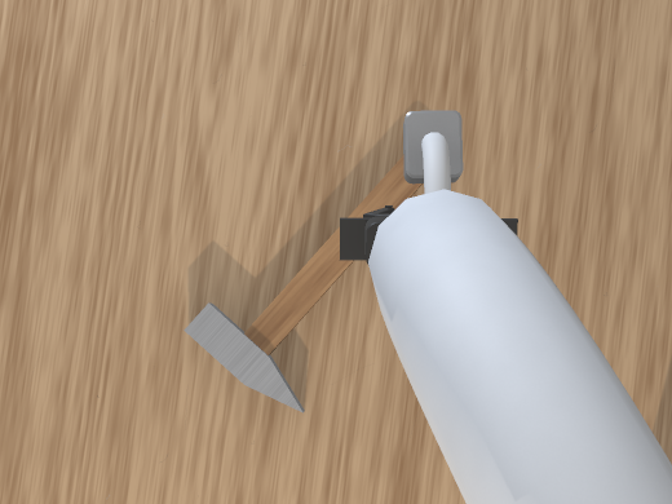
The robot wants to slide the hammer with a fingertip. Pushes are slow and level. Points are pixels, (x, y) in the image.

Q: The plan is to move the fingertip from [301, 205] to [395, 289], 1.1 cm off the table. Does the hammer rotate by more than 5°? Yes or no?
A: Yes
